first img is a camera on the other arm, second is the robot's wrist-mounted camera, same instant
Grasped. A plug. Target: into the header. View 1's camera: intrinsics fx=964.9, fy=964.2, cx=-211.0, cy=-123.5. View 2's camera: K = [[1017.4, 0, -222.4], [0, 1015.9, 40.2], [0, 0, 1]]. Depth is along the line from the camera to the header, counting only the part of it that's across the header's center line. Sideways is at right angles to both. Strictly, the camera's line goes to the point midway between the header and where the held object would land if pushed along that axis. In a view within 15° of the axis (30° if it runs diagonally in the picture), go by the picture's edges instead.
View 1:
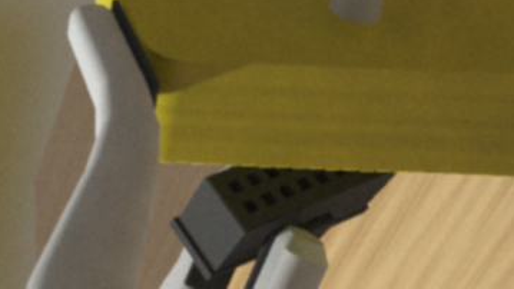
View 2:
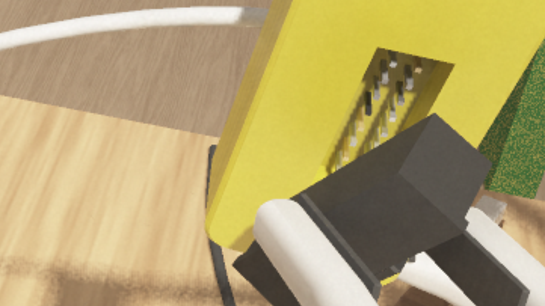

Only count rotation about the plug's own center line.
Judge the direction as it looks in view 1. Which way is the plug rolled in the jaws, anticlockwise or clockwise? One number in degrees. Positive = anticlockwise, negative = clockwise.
+25.3
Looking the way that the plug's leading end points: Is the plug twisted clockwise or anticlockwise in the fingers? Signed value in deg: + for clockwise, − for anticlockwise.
+25.3
